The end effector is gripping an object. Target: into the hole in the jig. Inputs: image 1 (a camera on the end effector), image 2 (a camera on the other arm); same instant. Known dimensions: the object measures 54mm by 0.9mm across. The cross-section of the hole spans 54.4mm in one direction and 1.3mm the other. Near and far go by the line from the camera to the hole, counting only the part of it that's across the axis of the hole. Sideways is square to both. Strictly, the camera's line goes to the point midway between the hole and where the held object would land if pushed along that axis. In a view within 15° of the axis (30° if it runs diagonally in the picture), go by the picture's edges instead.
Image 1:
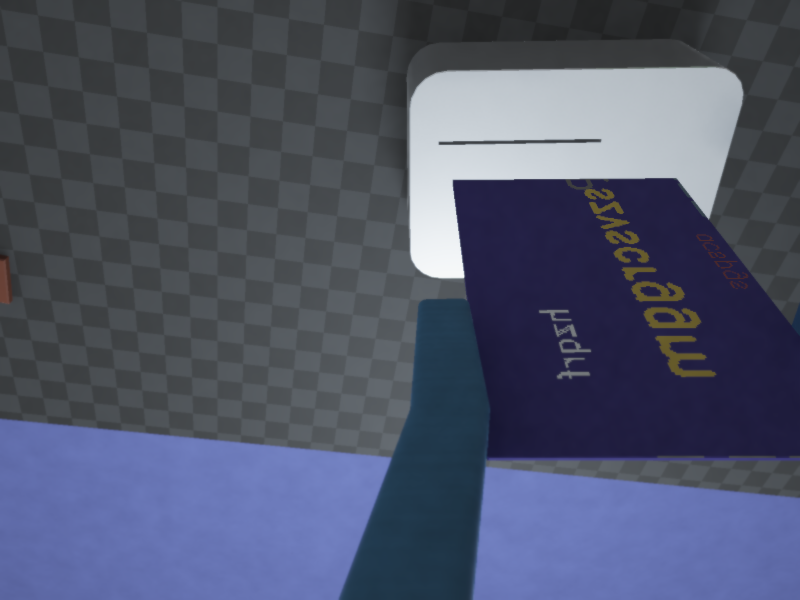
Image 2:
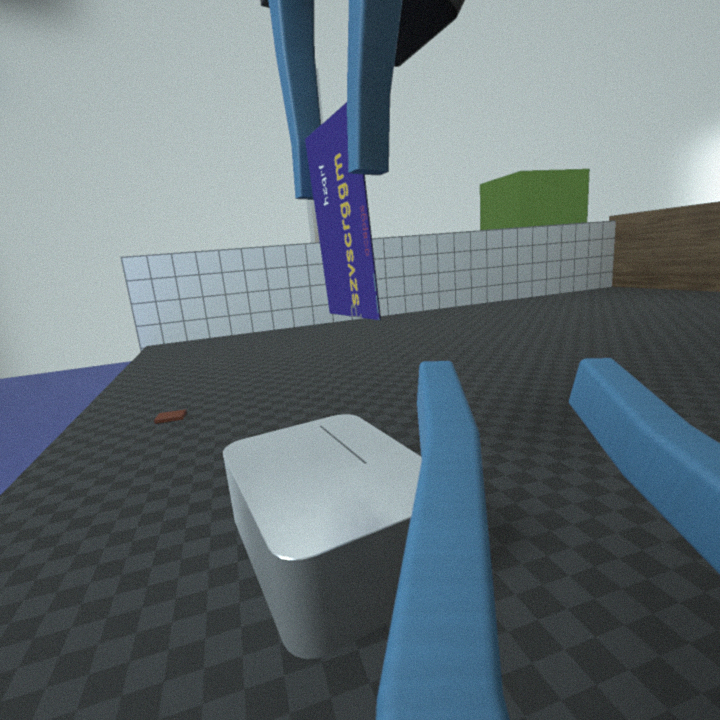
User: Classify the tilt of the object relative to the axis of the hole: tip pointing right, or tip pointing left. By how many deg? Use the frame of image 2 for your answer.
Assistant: Right, 2 degrees
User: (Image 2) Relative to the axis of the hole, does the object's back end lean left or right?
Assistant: Left
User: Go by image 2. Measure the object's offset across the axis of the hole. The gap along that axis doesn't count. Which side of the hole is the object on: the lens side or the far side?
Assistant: the far side
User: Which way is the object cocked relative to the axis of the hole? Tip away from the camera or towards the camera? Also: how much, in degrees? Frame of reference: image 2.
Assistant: Towards, 1 degree
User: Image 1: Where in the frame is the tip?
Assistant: (563, 180)
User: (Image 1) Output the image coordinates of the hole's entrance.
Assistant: (519, 142)
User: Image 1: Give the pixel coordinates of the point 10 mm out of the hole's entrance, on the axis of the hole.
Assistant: (525, 153)
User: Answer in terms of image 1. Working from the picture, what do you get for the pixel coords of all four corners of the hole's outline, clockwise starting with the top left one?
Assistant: (441, 141), (598, 138), (598, 142), (441, 145)
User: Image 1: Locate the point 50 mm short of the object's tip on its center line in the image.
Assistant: (618, 301)
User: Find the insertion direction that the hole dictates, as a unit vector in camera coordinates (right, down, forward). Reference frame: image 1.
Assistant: [-0.01, -0.56, 0.83]
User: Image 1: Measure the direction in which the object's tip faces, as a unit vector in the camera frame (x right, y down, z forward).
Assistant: [0.01, -0.59, 0.81]
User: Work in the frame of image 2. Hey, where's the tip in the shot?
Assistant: (352, 316)
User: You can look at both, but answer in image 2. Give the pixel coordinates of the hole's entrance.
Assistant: (340, 442)
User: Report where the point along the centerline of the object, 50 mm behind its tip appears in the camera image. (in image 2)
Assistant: (338, 207)
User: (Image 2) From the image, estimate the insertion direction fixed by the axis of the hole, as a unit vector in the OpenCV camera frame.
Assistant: [0.08, 0.97, 0.24]
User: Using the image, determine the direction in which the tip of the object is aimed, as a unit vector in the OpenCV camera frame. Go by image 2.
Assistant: [0.12, 0.96, 0.23]
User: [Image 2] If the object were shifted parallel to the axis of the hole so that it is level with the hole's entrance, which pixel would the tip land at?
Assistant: (362, 435)
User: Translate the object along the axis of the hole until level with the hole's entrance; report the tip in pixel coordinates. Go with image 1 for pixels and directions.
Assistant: (520, 102)
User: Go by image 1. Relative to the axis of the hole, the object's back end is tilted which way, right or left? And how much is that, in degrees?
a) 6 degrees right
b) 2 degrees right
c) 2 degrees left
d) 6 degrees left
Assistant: c
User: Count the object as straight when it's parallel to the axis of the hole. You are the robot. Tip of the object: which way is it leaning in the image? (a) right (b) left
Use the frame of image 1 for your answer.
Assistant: a
